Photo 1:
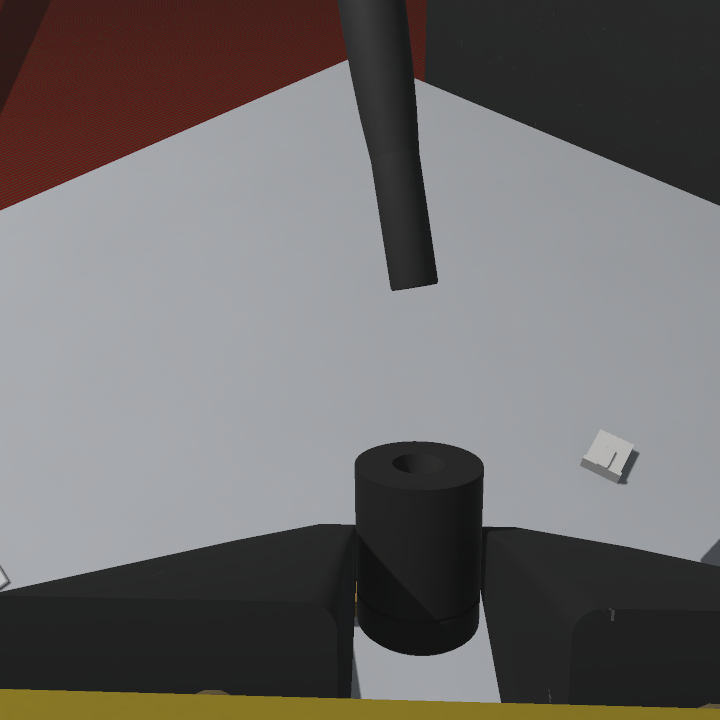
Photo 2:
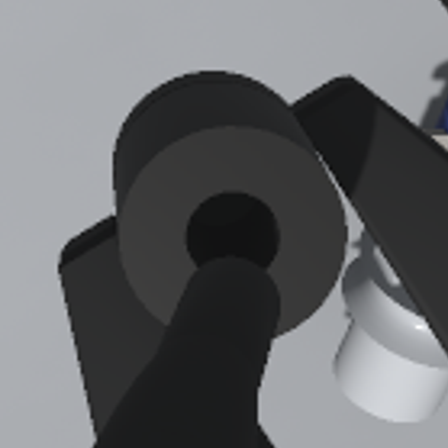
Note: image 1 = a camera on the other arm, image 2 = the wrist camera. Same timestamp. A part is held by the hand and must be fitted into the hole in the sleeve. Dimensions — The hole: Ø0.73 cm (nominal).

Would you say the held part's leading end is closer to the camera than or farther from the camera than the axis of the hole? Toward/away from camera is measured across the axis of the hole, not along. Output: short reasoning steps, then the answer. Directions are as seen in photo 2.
Photo 2: leading end at (232, 302), hole at (232, 237)
Photo 1: leading end at (414, 287), hole at (418, 463)
Let g be the gap along the axis, d the offset away from photo 2's camera, and s the offset to the right in photo 2
s ≈ -1.3 mm
In photo 2 it looks 4.1 mm out along the axis: 0.27 g + 0.96 d + 0.01 s = 4.1
In photo 1 it looks 23.1 mm out along the axis: 0.93 g - 0.36 d - 0.08 s = 23.1
Solving: g = 23.8 mm, d = -2.4 mm
=> Closer

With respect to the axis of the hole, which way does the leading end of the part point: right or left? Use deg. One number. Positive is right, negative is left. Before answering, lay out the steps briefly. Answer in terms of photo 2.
Leading end at (232, 302)
20 mm back along its center line: (196, 402)
If it were straight, that would be at (260, 406)
The difference has a component of 61.2 px left
At about 17.76 px/mm, that's 61.2 / 17.76 = 3.4 mm
Its rear end leans asin(3.4 / 20) = 10° that way, so its leading end points right
=> 10
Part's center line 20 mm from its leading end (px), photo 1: (391, 134)
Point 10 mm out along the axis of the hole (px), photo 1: (419, 392)
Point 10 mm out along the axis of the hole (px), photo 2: (243, 273)
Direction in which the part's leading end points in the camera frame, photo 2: [0.26, -0.17, 0.95]
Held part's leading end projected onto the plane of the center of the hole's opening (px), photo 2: (207, 211)
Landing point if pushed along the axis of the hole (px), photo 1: (413, 456)

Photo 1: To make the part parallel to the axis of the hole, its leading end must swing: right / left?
Left

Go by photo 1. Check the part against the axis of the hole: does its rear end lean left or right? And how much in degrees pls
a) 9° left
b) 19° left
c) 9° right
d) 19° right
a

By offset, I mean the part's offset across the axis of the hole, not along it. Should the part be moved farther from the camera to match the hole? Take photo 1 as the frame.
No

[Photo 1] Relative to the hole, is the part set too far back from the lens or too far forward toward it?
Too far back from the lens, 2.7 mm.
